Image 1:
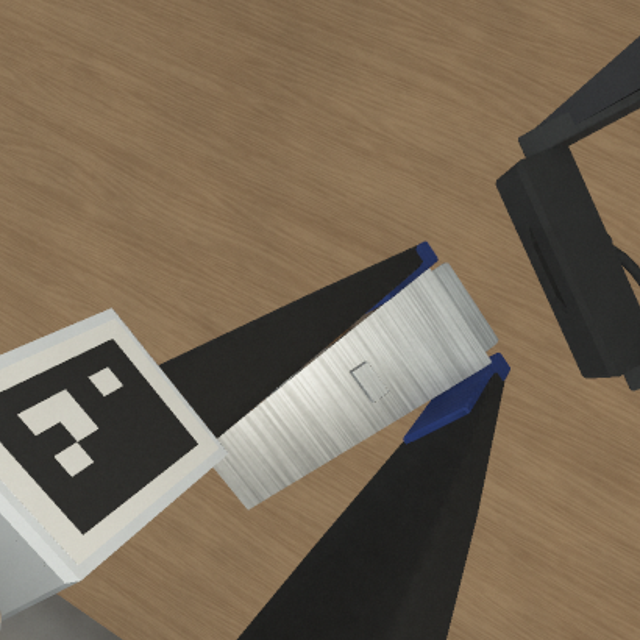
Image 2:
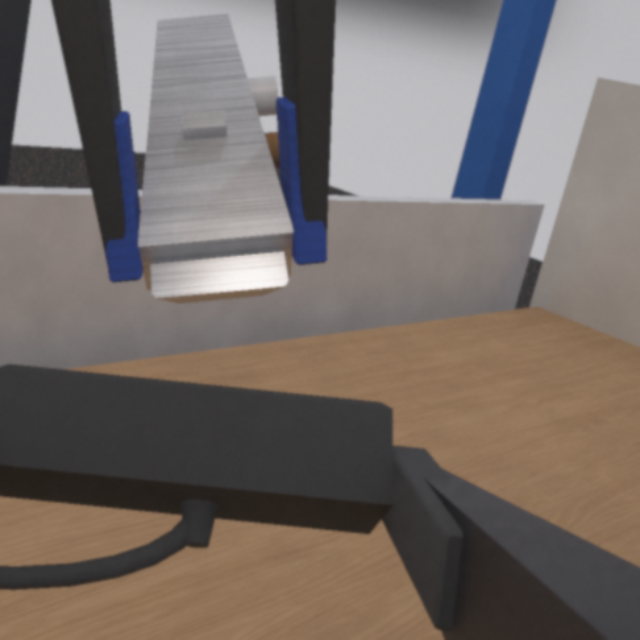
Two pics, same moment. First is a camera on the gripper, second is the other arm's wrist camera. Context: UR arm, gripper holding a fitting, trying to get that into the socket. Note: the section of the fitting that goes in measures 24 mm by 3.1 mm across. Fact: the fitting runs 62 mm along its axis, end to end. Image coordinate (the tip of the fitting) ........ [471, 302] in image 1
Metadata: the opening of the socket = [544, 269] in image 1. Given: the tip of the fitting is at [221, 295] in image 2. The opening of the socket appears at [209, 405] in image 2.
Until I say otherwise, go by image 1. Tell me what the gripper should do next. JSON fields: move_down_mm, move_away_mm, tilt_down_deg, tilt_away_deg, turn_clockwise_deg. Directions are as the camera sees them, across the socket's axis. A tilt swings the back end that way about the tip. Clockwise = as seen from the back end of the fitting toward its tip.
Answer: {"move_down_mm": 0.0, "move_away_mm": -1.9, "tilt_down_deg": -10, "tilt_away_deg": 0, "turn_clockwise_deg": -4}
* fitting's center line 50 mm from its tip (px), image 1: [282, 436]
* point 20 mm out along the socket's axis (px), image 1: [478, 299]
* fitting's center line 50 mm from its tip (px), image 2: [198, 77]
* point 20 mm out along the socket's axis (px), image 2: [221, 296]
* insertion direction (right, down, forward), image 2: [-0.09, 0.86, -0.50]
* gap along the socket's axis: 21.1 mm
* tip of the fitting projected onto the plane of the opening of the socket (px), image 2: [209, 409]
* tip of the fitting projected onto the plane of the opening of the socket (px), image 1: [541, 270]
